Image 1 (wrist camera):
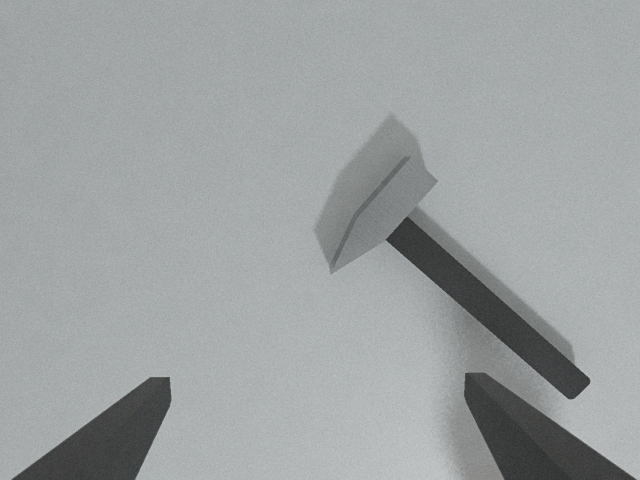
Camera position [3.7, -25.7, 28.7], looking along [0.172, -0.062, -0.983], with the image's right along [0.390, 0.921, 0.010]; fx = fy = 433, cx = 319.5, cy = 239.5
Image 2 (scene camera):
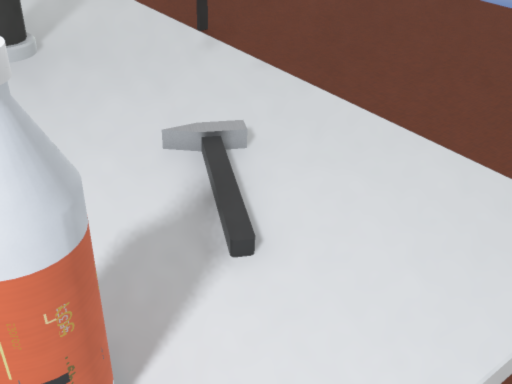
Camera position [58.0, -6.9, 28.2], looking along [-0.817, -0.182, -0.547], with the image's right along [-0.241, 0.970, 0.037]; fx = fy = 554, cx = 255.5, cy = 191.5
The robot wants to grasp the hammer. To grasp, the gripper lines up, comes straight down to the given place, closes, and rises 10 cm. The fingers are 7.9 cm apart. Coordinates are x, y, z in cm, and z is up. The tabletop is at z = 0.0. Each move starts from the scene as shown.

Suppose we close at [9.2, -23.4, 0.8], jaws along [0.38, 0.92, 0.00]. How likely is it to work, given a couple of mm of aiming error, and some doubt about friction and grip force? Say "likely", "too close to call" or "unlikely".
too close to call

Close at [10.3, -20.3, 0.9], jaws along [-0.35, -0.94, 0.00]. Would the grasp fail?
Yes

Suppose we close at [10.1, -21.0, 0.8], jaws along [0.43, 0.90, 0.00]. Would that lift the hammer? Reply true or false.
false
